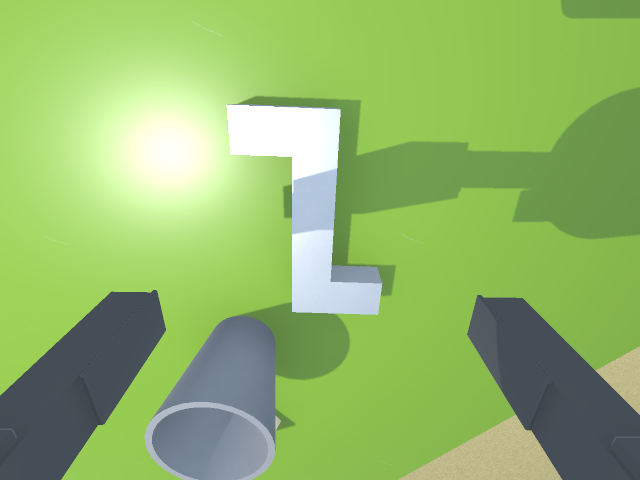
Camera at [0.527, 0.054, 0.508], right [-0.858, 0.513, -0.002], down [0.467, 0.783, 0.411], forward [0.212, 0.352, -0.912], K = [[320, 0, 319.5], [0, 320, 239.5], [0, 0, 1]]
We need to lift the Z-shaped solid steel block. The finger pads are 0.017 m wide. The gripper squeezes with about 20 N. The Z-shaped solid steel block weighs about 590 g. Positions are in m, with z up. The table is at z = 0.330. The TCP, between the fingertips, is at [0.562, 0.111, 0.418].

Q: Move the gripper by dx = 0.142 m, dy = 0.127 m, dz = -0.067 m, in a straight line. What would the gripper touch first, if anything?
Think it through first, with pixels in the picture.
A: Path of the gripper's tip: [317, 312] to [245, 451]
Height above the table: 0.088 m to 0.021 m
After 0.066 m, a finger hits the cup at [163, 412].
Answer: The cup

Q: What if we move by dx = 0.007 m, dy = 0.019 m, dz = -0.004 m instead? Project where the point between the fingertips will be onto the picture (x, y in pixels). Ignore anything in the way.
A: [327, 348]

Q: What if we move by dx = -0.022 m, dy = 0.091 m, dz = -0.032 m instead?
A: [443, 380]

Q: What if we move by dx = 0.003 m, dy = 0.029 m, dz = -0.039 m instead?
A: [343, 307]

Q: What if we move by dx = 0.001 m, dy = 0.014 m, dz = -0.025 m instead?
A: [332, 301]
